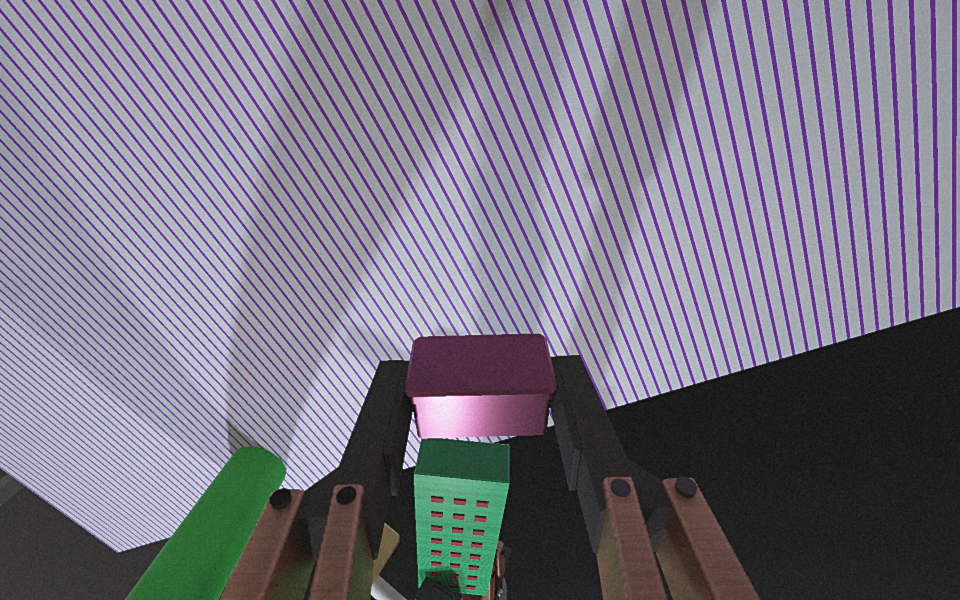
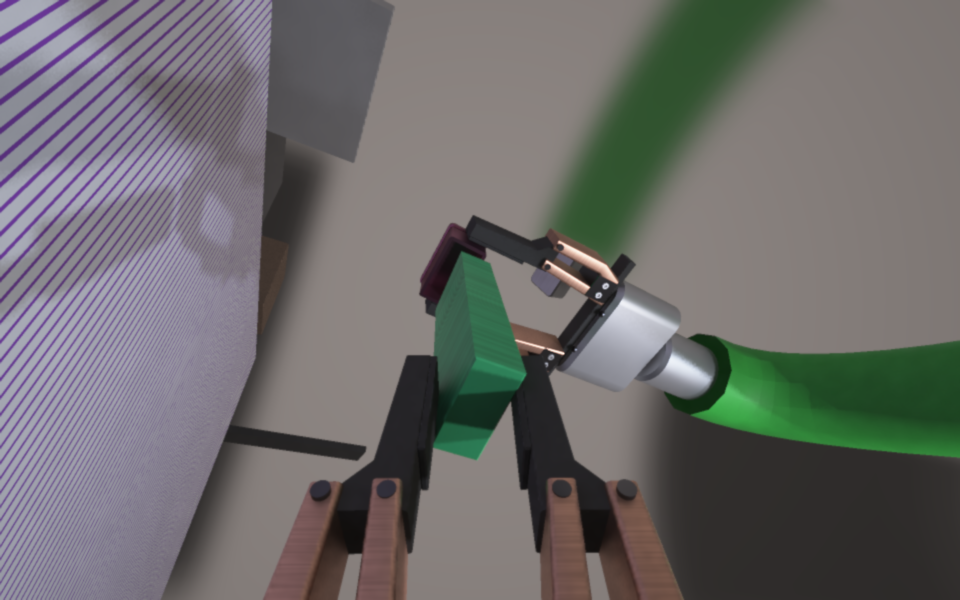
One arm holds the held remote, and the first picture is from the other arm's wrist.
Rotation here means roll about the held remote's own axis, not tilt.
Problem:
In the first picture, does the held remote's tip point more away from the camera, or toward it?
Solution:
Toward
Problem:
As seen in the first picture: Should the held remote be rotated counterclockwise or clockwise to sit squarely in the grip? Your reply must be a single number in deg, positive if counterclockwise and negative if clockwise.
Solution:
-24
